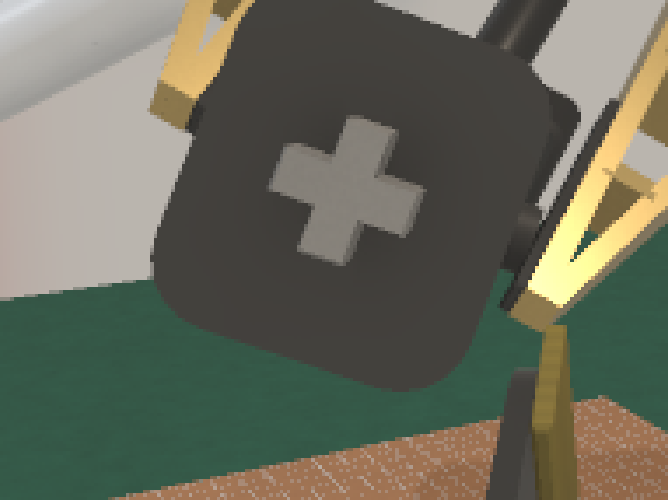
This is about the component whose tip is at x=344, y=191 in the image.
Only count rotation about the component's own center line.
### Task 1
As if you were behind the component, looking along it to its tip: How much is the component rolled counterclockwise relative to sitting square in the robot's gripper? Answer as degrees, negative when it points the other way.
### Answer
-10
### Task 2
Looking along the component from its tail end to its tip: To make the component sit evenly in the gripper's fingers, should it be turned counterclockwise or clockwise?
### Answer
Counterclockwise
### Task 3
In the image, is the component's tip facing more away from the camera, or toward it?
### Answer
Toward
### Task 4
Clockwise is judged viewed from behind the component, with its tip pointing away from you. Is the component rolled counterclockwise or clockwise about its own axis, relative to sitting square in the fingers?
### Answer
Clockwise
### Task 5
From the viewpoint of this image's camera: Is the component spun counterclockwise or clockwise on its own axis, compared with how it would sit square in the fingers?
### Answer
Counterclockwise
